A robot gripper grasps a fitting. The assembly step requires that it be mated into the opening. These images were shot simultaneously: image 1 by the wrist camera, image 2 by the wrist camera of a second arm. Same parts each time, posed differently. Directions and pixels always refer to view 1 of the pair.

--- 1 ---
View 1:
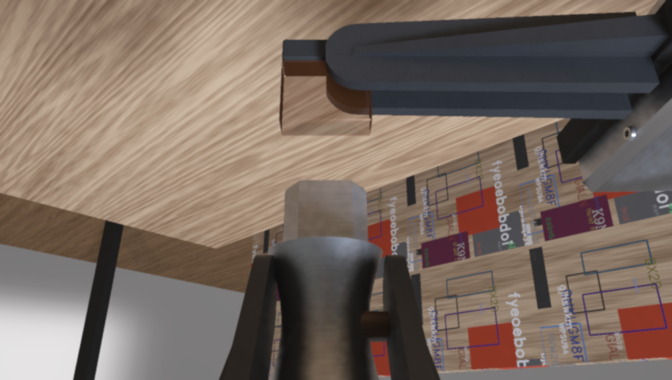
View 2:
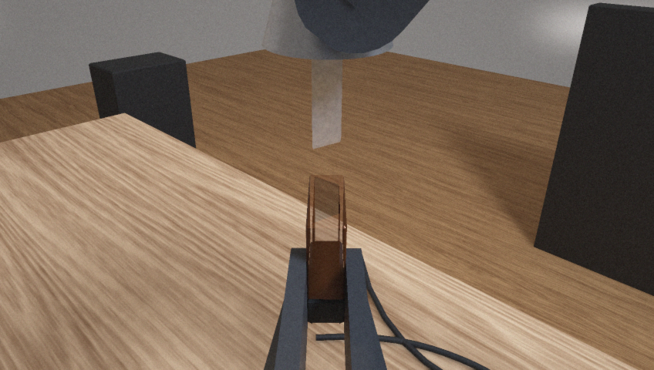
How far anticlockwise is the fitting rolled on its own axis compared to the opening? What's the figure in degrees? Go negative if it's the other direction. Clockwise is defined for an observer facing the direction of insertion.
0
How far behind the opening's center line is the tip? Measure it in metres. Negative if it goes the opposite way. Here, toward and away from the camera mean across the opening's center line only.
0.0000
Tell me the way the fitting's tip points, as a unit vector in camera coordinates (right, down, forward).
[0.00, -0.91, 0.41]

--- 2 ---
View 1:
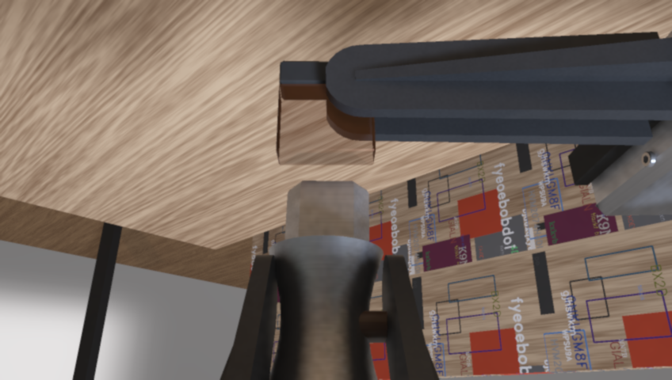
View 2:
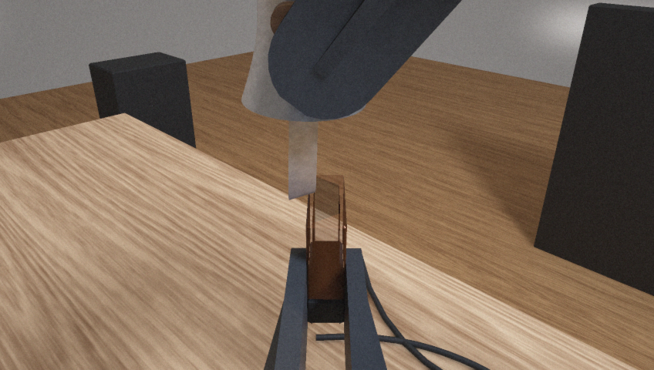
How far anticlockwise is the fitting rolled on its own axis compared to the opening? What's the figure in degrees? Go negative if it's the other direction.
2
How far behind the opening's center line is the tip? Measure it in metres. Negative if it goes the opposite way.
0.0058
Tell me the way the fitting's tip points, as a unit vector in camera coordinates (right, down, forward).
[0.01, -0.90, 0.43]

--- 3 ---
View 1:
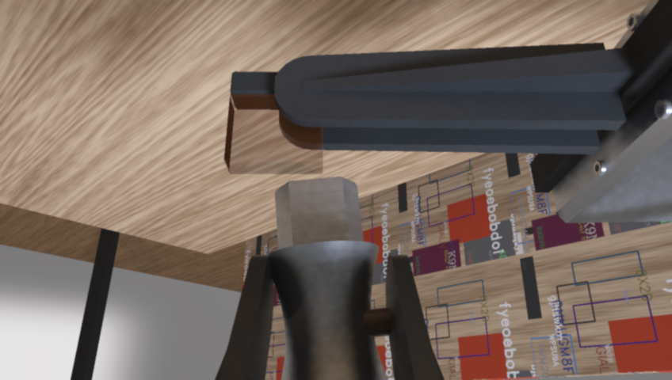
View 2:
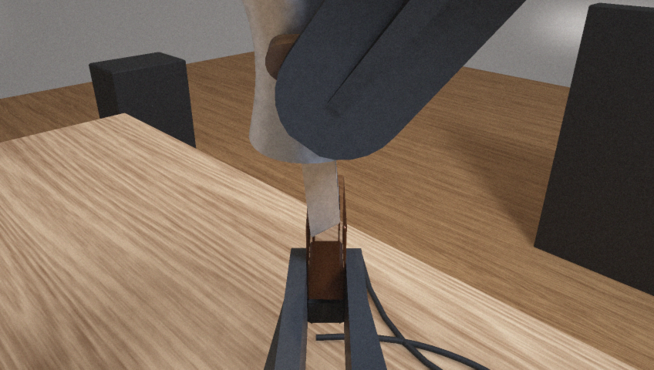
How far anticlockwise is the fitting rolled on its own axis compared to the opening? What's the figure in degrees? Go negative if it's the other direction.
0
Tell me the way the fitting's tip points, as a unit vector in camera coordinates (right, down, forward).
[-0.10, -0.94, 0.32]

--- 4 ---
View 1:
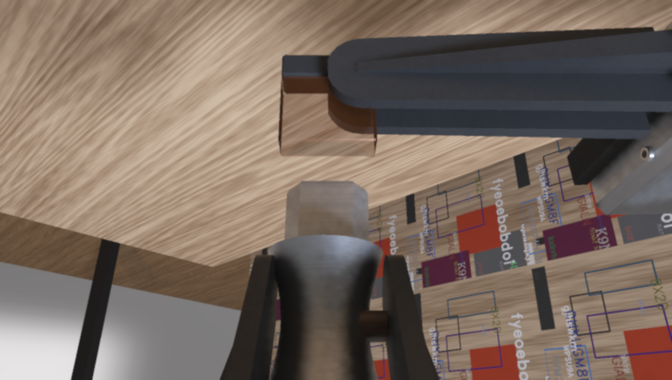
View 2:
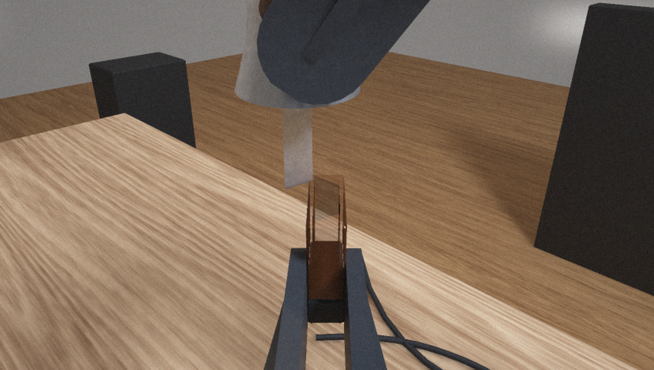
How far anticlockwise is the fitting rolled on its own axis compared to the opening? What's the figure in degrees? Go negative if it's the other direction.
2
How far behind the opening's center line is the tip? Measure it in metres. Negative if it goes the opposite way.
0.0066
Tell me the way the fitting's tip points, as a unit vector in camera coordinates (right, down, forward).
[0.01, -0.90, 0.44]

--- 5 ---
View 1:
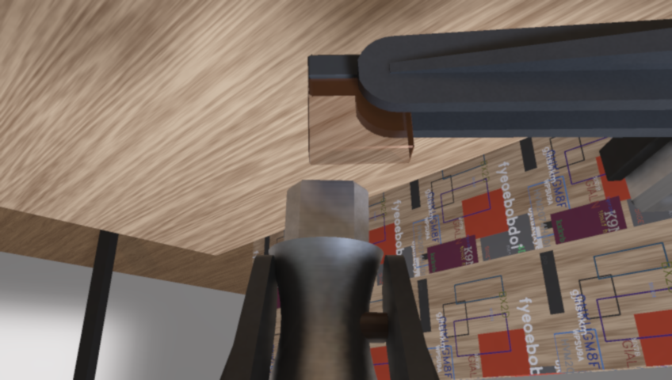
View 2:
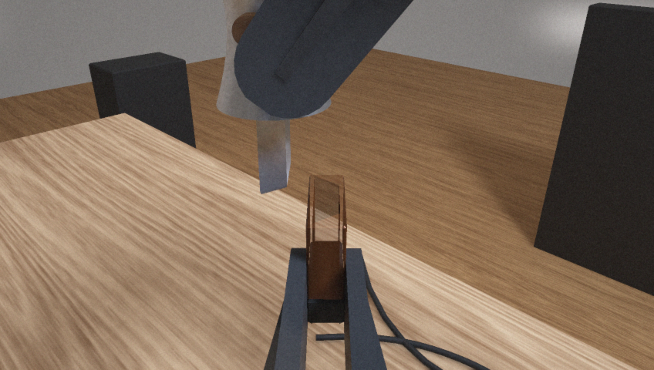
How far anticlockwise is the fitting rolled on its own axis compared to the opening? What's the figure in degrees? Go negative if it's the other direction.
0
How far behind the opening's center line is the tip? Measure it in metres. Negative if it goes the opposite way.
0.0126
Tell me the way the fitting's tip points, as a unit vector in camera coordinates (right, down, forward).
[0.01, -0.91, 0.40]
